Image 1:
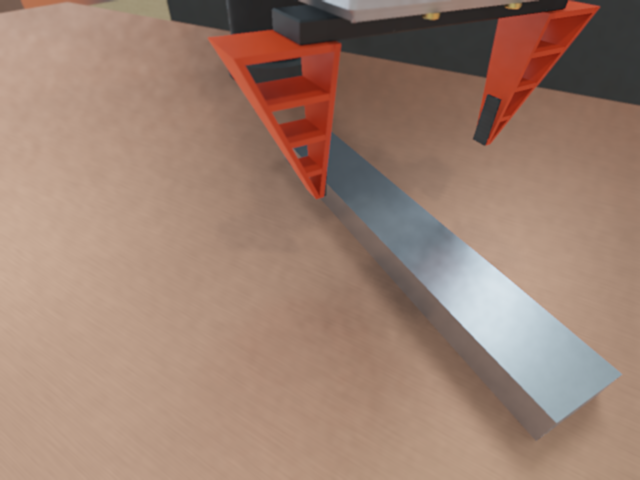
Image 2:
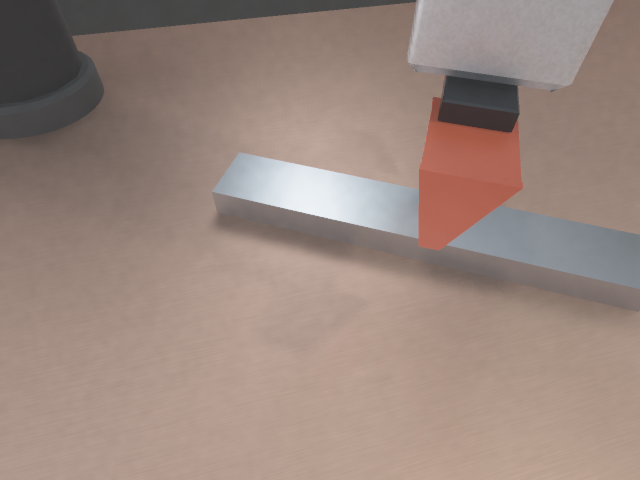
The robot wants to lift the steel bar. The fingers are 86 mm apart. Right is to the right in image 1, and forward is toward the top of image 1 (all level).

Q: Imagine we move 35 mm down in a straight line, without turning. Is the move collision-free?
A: Yes.
